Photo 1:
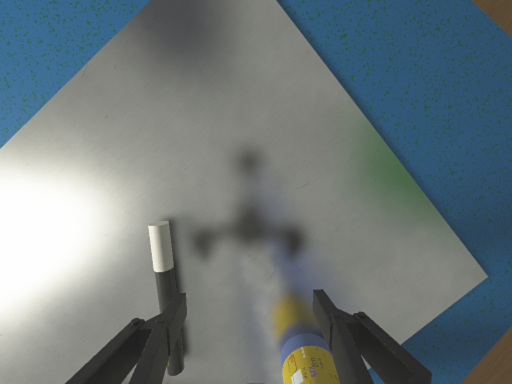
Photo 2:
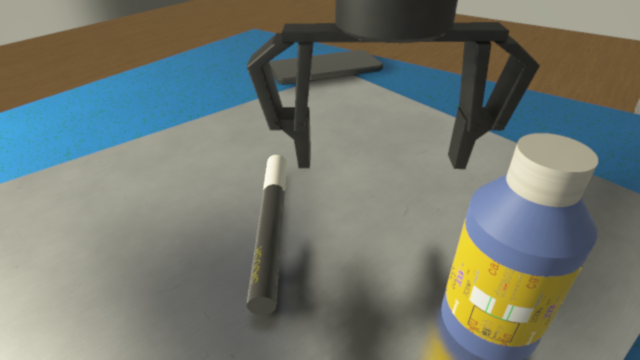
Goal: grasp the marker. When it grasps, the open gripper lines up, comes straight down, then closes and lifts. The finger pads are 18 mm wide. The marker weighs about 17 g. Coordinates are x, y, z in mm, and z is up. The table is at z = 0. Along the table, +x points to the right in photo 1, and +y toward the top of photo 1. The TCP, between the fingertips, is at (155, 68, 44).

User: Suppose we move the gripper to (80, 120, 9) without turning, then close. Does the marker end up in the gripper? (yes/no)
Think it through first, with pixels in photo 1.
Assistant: Open fingertips: (105, 223) and (216, 221)
Their height above the table: 9 mm
Way in: clear.
The fingers overlap it by 7 mm from their tips.
Width at the pads: 15 mm
Once gripped, the pads press on it about 5° from head-on.
Weight: about 17 g
Center of mass: (167, 298), 67 mm horizontally from the middle of where it's gripped
The pads can hold that.
Answer: yes

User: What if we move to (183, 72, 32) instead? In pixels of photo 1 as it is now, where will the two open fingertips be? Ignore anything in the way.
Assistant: (225, 288) and (343, 285)
